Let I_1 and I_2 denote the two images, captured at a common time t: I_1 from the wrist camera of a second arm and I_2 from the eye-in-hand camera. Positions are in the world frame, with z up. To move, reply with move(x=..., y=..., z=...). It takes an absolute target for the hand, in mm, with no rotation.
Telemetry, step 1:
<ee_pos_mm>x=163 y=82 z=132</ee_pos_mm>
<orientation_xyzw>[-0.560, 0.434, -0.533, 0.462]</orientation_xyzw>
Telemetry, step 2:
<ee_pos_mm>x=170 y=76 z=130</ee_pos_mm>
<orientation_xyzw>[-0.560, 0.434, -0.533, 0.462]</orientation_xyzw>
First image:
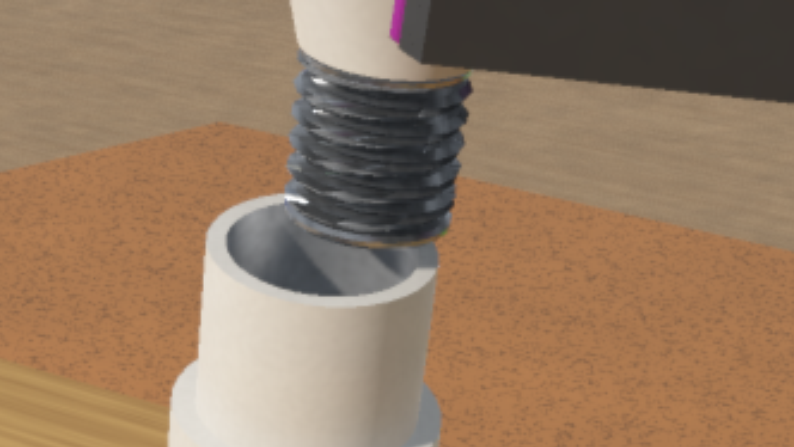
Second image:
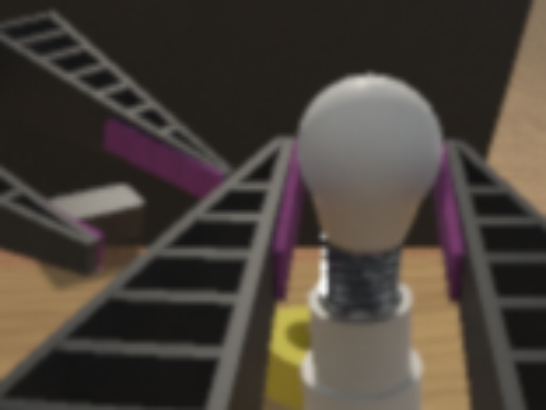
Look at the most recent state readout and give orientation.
[-0.560, 0.434, -0.533, 0.462]
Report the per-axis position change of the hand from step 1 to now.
x=7 y=-6 z=-2
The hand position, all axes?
x=170 y=76 z=130
